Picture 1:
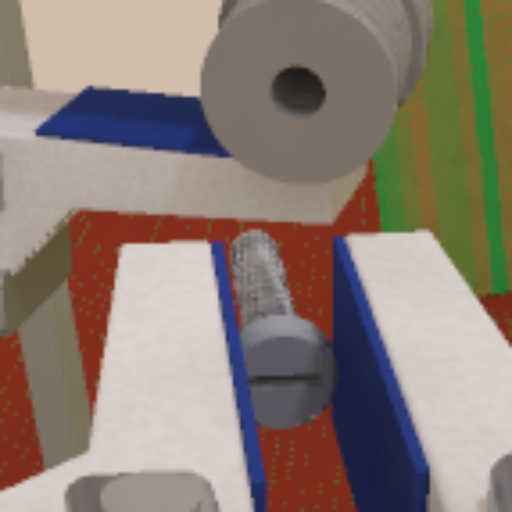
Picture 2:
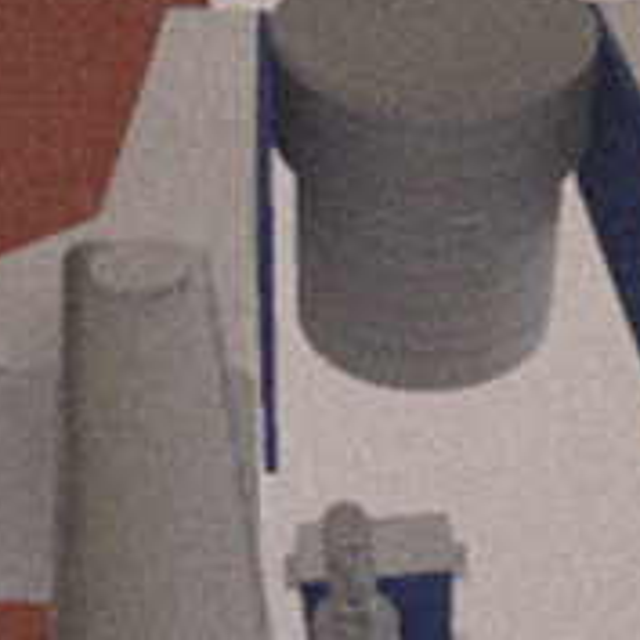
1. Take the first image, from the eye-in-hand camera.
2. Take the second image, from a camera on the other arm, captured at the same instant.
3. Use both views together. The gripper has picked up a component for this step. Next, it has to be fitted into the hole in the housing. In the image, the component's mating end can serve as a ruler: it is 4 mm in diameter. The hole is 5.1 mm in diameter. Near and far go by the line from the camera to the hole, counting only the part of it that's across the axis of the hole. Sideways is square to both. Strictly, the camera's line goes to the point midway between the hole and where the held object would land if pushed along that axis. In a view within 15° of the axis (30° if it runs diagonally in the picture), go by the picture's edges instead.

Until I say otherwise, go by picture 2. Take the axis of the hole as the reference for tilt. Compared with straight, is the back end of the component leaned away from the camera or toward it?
Away from the camera

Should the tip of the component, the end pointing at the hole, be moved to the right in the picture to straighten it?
Yes

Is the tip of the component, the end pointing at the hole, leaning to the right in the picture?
No

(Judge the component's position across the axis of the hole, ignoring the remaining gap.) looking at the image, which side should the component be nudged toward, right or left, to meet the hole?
right
